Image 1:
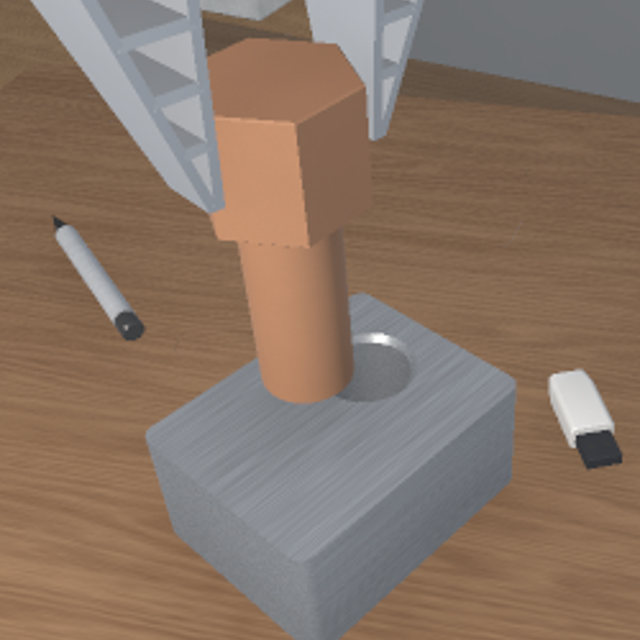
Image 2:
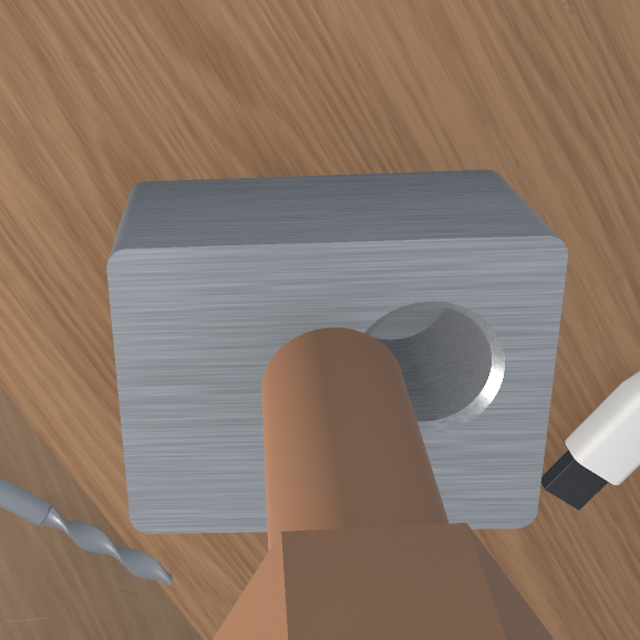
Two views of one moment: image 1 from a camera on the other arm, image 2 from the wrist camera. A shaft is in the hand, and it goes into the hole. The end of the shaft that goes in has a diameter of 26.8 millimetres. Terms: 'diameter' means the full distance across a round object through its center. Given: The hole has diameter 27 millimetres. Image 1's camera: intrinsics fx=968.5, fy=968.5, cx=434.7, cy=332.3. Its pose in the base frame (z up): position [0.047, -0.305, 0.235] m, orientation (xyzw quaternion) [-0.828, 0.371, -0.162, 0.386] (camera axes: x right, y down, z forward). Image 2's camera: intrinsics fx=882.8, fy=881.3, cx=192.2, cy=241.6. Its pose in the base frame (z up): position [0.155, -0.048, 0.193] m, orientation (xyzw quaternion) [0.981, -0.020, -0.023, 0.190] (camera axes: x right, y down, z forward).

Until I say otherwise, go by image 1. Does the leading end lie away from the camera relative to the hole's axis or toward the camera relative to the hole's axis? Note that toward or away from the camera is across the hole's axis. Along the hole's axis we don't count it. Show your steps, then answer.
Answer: Image 1: leading end at (307, 369), hole at (367, 366)
Image 2: leading end at (332, 389), hole at (426, 370)
Let g be the gap along the axis, d the offset away from image 1's camera, and s the offset to the right in image 1
s ≈ -17.4 mm
In image 1 it looks 0.5 mm out along the axis: 0.74 g + 0.67 d + 0.03 s = 0.5
In image 2 it looks -2.7 mm out along the axis: 0.54 g - 0.41 d + 0.74 s = -2.7
Solving: g = 10.9 mm, d = -10.5 mm
Final answer: Toward
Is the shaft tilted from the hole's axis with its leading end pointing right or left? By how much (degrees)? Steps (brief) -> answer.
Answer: Leading end at (307, 369)
50 mm back along its center line: (289, 228)
If it were straight, that would be at (287, 224)
The difference has a component of 1.7 px right
At about 3.98 px/mm, that's 1.7 / 3.98 = 0.4 mm
Its back end leans asin(0.4 / 50) = 0° that way
Final answer: 0°
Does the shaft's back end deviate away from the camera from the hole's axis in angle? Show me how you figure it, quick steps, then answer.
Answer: If it were straight, the shaft would be seen about 48° from end-on
It's seen about 46° from end-on
Its back end leans 48 - 46 = 2° toward the camera, so its leading end points away from the camera
Final answer: No
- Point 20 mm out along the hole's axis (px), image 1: (362, 315)
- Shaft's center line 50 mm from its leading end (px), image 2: (367, 588)
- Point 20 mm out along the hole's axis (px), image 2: (449, 426)
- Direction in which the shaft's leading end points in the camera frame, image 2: [0.05, -0.40, 0.91]
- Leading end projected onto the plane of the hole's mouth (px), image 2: (326, 360)
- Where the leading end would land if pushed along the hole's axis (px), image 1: (311, 396)
